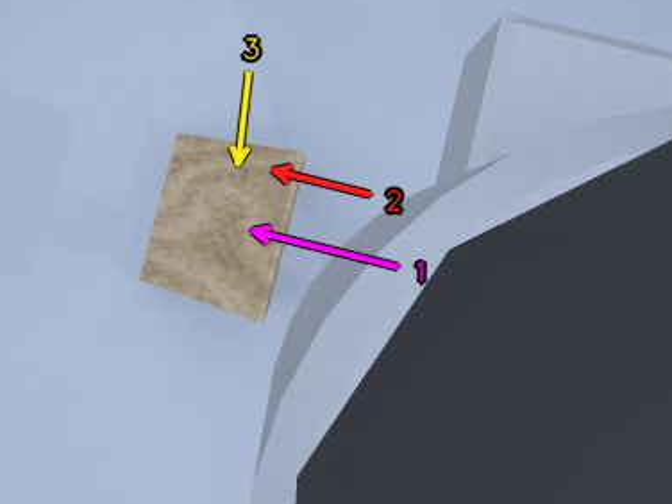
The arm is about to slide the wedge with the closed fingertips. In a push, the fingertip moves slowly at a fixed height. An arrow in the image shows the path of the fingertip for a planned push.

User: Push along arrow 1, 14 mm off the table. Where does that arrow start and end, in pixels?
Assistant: From (396, 266) to (253, 231)

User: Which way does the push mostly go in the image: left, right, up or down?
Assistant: left

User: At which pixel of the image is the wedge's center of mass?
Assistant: (237, 225)

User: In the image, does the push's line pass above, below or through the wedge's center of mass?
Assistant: Through it

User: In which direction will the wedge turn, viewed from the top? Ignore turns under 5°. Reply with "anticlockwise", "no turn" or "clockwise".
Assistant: no turn
